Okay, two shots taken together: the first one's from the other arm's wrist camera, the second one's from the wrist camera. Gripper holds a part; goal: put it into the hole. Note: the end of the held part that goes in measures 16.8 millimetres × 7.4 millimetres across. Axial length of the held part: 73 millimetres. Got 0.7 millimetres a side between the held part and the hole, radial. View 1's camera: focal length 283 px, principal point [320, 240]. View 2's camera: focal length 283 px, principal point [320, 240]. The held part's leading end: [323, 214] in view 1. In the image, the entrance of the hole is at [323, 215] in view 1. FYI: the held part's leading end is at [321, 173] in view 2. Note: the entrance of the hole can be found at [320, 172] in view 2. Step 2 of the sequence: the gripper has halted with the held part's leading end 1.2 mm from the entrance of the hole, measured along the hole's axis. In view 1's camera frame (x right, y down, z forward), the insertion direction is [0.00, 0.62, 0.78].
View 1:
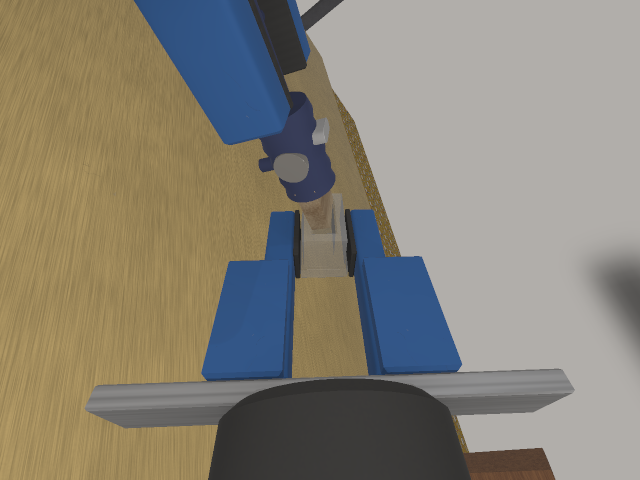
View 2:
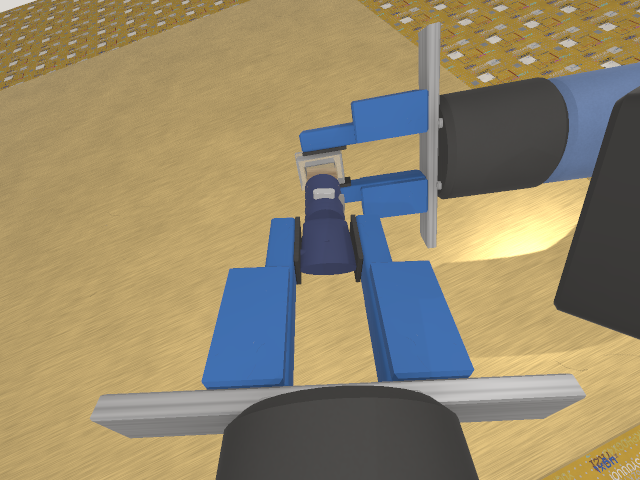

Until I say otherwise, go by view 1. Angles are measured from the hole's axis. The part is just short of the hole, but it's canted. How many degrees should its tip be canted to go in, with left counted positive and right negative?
+18°
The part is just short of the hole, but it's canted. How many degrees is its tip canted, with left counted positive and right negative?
-18°
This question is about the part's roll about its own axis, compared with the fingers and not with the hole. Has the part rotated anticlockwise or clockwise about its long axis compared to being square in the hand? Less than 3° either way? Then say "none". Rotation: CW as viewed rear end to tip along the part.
none
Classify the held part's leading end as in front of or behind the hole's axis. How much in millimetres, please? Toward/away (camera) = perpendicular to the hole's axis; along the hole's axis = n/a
in front, 0.2 mm
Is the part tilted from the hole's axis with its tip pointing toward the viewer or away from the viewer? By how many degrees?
toward, 1°
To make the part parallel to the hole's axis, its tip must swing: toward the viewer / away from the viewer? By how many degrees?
away, 1°
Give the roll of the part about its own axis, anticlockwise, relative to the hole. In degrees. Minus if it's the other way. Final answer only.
-8
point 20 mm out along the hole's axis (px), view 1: [324, 176]
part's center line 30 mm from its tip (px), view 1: [296, 151]
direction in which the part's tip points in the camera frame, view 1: [0.30, 0.62, 0.73]
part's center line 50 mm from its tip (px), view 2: [325, 230]
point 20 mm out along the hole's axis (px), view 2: [322, 181]
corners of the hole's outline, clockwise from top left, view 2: [304, 168], [335, 162], [337, 177], [307, 182]
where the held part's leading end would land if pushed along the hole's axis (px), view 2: [321, 172]
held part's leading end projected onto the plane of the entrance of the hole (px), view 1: [323, 216]
